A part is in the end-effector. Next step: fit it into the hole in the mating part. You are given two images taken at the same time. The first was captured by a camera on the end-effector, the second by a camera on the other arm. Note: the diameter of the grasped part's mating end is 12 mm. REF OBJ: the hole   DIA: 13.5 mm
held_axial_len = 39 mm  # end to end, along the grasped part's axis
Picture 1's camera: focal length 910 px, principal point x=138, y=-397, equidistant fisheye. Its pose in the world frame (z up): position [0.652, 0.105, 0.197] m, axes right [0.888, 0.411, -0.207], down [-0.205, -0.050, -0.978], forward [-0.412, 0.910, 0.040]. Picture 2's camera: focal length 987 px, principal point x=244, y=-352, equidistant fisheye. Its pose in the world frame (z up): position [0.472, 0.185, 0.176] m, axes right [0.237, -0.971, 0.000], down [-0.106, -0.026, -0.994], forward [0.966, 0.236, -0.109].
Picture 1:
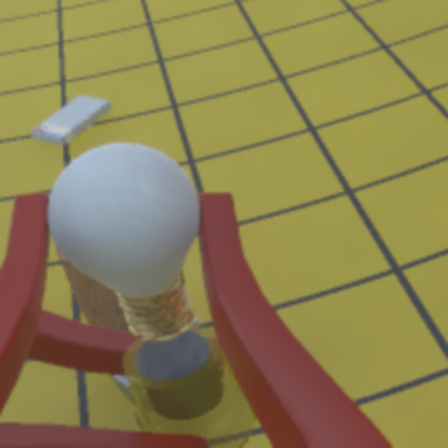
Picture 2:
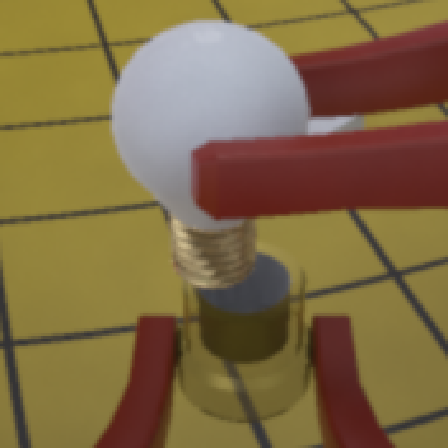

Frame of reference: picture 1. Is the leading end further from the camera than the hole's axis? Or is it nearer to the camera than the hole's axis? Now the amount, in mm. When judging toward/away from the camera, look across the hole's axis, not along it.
further, 4.3 mm
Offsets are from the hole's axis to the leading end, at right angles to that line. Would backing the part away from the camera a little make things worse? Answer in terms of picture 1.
Yes
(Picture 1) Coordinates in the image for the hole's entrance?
x=172, y=354
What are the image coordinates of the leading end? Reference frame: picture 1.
x=163, y=321
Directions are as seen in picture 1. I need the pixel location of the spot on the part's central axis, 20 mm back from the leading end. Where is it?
x=134, y=243
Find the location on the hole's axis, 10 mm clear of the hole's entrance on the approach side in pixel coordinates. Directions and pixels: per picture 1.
x=158, y=318
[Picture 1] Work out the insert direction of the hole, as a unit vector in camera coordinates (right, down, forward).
[0.25, 0.97, -0.05]
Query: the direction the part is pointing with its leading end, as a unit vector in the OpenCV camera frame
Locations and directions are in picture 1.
[0.25, 0.97, -0.05]
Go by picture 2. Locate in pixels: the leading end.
x=213, y=262
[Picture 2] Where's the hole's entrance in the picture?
x=244, y=280
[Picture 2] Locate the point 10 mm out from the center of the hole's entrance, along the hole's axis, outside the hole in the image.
x=243, y=232
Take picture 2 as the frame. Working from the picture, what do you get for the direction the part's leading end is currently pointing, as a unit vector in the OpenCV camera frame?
[0.00, 0.99, 0.16]
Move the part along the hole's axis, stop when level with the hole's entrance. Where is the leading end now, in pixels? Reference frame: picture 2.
x=214, y=285
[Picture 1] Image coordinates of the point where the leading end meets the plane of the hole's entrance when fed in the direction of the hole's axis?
x=169, y=339
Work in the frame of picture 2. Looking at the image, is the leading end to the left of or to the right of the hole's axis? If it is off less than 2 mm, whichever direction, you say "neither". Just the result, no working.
left
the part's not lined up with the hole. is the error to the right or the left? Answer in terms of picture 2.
to the left
